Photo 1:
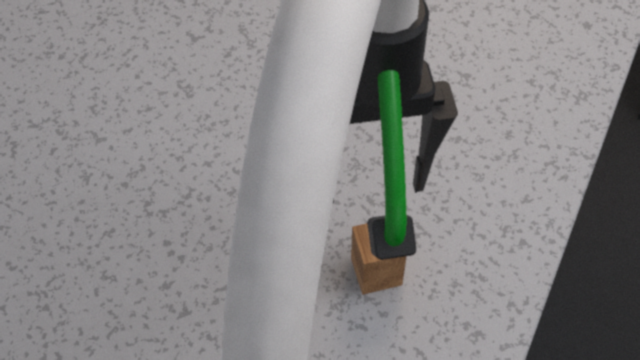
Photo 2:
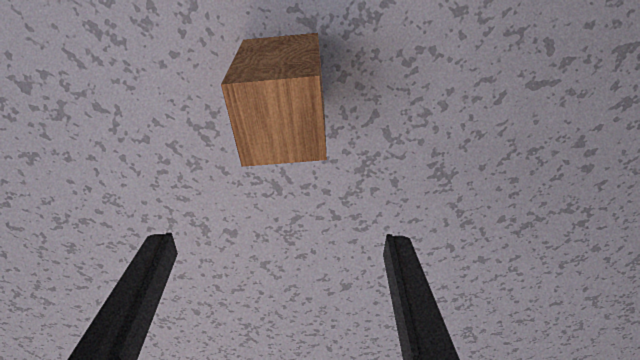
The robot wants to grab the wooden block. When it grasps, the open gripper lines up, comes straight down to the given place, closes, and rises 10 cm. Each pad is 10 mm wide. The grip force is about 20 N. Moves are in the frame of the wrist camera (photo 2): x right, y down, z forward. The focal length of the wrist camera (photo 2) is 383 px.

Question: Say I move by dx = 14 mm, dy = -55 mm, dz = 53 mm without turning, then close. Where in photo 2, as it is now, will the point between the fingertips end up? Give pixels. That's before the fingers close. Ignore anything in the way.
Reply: (321, 106)

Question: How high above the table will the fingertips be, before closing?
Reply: 41 mm

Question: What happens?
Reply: A finger hits the wooden block on the way in.

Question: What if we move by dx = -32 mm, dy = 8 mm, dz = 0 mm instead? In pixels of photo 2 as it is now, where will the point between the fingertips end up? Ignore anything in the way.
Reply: (185, 268)

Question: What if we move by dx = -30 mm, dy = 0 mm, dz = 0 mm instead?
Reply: (189, 243)

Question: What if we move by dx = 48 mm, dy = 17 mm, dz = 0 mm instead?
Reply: (425, 296)

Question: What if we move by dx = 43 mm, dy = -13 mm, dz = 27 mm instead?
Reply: (394, 200)
